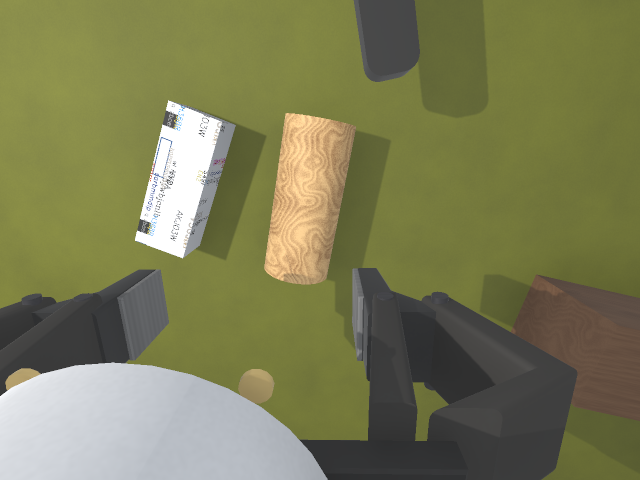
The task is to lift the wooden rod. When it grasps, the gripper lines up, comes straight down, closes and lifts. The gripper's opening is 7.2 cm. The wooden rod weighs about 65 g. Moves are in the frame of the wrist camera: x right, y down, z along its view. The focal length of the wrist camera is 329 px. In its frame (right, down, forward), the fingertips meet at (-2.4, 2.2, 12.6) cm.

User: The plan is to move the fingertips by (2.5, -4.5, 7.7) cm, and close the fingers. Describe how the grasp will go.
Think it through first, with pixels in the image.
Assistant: Open fingertips: (264, 202) and (381, 200)
Their height above the table: 1.0 cm
Way in: clear.
The fingers overlap it by 2.9 cm from their tips.
Width at the pads: 4.1 cm
Once gripped, the pads press on it head-on.
Weight: about 65 g
Center of mass: (307, 200), 0.2 cm horizontally from the middle of where it's gripped
The pads can hold that.
Answer: It's held firmly, and lifts cleanly.

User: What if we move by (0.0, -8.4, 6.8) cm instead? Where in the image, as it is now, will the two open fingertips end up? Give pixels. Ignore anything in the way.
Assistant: (219, 135) and (340, 132)

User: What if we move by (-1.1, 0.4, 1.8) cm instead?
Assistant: (160, 298) and (323, 298)

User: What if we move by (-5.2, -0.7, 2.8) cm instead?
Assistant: (83, 271) and (234, 270)

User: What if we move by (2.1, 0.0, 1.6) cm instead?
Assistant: (230, 290) and (396, 289)
